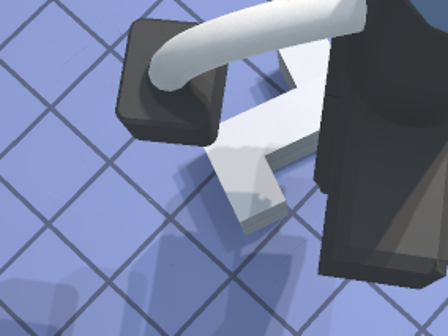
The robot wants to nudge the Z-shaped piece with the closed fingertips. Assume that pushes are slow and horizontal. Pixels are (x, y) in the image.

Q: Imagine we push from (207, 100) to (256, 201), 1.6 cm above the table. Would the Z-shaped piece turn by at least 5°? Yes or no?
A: Yes
